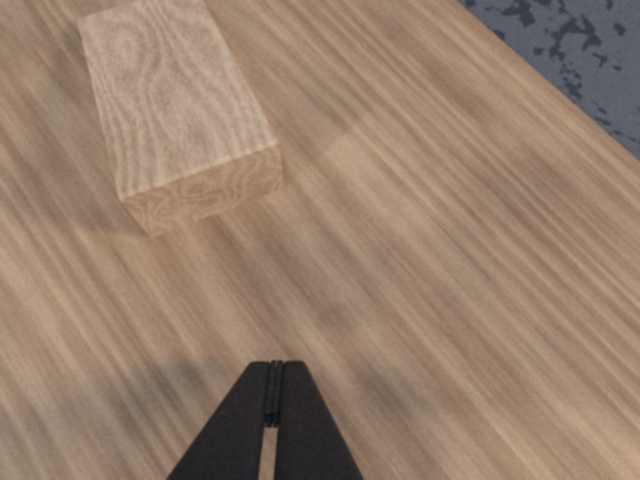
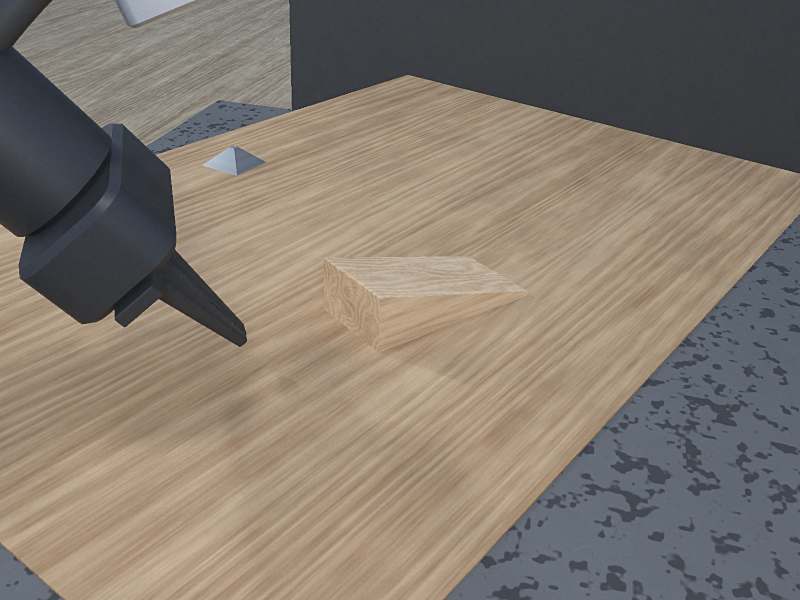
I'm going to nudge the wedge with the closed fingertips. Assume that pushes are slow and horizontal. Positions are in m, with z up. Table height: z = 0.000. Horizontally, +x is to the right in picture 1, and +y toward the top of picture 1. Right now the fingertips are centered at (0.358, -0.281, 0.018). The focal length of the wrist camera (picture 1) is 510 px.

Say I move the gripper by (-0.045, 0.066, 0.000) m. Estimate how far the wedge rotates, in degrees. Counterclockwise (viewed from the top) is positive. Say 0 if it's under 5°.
-14

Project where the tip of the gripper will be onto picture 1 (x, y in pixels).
(149, 168)

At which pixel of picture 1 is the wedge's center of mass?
(179, 113)

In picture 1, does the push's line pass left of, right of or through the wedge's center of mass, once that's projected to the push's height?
Left of it

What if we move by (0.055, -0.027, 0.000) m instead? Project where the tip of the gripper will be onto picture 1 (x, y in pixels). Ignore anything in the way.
(472, 466)

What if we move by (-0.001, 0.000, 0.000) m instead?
(273, 367)

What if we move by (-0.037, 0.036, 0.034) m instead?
(126, 204)

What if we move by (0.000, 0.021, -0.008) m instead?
(280, 303)
